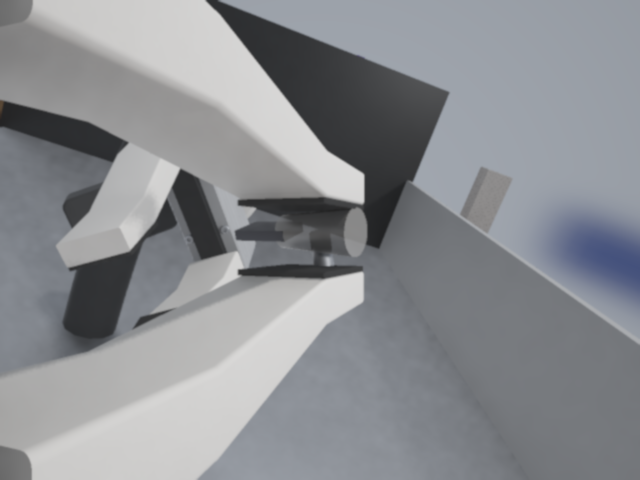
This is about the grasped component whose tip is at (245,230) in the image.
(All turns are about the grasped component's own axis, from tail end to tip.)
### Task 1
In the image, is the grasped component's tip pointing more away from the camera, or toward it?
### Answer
away
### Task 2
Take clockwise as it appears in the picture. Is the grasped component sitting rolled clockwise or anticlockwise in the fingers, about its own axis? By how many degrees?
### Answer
anticlockwise, 16°
